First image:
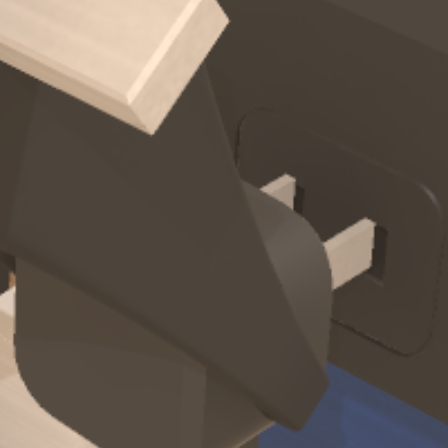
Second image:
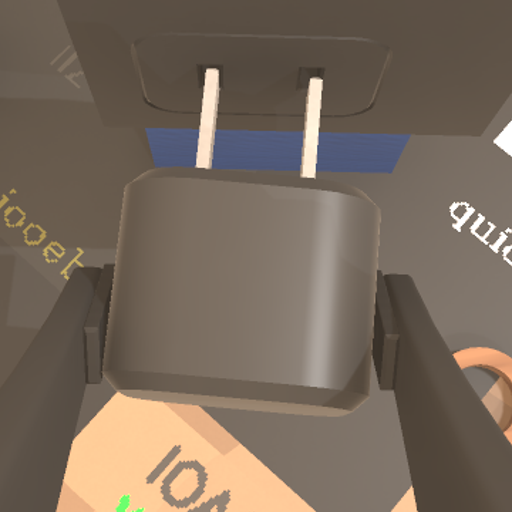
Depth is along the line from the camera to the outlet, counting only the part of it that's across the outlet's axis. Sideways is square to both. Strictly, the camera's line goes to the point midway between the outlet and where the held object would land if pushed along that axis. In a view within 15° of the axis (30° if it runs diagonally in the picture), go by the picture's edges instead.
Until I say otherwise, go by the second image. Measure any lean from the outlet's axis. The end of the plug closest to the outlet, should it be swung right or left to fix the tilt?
It should be swung left.

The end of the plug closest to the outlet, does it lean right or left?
It leans right.

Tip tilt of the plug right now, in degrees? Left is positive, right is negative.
-4°

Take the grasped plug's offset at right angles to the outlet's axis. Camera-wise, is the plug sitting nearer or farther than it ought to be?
nearer

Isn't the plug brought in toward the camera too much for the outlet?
Yes

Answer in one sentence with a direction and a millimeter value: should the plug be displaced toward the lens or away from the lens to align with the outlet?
It should be displaced 2.8 mm away from the lens.
